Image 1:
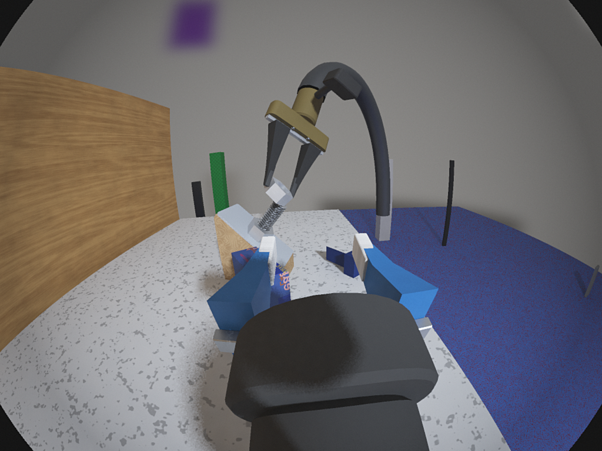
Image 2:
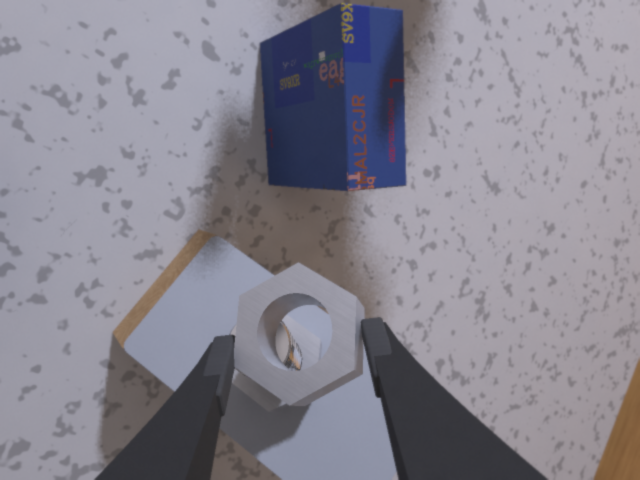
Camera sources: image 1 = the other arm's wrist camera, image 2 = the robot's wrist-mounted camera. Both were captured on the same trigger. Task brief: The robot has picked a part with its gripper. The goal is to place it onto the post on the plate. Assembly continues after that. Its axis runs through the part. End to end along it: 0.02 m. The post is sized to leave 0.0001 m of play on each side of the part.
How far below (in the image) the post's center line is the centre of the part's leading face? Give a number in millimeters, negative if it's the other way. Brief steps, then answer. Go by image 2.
Leading end at (308, 339), post at (258, 344)
Gap along the axis ≈ 4.5 mm
Pushed straight on, it lands at (309, 341)
Its miss has a component of 3.1 px toward the top of the picture
Scale that way ≈ 2.84 px/mm
Offset = 3.1 / 2.84 = 1.1 mm
Answer: -1.1
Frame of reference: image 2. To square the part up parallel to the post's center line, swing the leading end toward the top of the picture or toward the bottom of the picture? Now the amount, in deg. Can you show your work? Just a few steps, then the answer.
Leading end at (308, 339)
20 mm back along its center line: (294, 331)
If it were straight, that would be at (305, 330)
The difference has a component of 0.9 px toward the bottom of the picture
At about 3.21 px/mm, that's 0.9 / 3.21 = 0.3 mm
Its tail end leans asin(0.3 / 20) = 1° that way, so its leading end points toward the top of the picture
Answer: 1 degree down
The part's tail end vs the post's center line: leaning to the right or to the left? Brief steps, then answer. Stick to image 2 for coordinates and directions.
Leading end at (308, 339)
20 mm back along its center line: (294, 331)
If it were straight, that would be at (305, 330)
The difference has a component of 10.7 px to the left
At about 3.19 px/mm, that's 10.7 / 3.19 = 3.4 mm
Its tail end leans asin(3.4 / 20) = 10° that way, so its leading end points to the right
Answer: Left
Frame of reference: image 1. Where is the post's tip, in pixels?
(281, 202)
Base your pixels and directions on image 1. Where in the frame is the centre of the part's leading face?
(273, 196)
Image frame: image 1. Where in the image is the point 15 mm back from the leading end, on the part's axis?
(280, 189)
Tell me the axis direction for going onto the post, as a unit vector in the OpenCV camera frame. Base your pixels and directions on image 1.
[-0.60, 0.71, 0.36]
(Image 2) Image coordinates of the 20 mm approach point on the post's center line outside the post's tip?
(249, 336)
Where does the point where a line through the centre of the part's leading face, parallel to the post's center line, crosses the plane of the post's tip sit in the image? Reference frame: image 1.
(272, 198)
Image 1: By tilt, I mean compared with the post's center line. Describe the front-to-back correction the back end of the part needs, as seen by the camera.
Leaning toward the camera
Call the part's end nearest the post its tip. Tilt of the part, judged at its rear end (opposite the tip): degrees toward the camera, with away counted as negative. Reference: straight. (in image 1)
-5°
